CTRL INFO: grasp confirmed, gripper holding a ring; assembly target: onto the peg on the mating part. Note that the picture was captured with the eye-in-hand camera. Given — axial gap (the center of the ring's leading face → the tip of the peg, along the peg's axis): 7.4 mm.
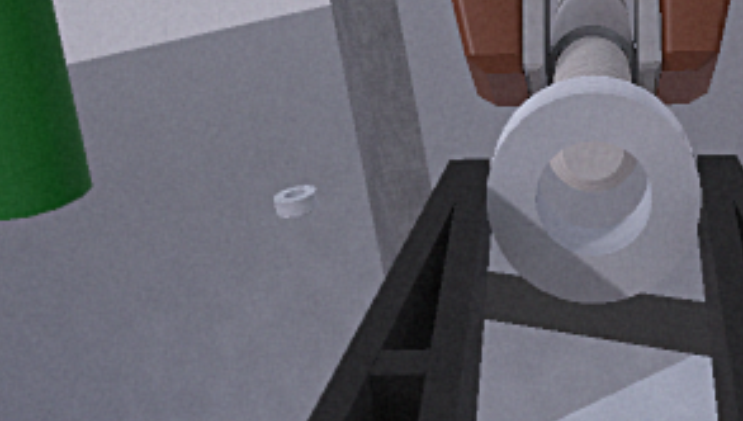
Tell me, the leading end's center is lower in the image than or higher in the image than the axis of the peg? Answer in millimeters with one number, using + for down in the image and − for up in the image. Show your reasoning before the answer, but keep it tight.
Leading end at [593, 174], peg at [593, 149]
Gap along the axis ≈ 7.4 mm
Pushed straight on, it lands at [593, 147]
Its miss has a component of 1.9 px up in the image
Scale that way ≈ 13.01 px/mm
Offset = 1.9 / 13.01 = 0.1 mm
Final answer: -0.1
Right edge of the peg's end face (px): [624, 149]
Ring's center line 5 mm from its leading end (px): [593, 194]
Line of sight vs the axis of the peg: 14 degrees
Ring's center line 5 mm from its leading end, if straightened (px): [593, 194]
